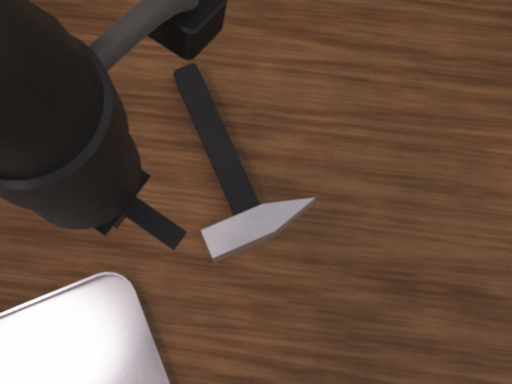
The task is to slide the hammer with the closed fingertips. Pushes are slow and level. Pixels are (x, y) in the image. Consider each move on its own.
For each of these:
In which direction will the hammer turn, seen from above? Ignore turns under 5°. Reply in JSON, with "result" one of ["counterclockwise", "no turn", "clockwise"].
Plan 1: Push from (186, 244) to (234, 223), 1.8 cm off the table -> {"result": "no turn"}
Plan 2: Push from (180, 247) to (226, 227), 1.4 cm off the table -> {"result": "no turn"}
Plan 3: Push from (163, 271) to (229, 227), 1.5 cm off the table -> {"result": "no turn"}
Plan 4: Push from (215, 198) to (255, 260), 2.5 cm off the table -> {"result": "counterclockwise"}
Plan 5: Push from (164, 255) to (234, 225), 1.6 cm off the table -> {"result": "no turn"}
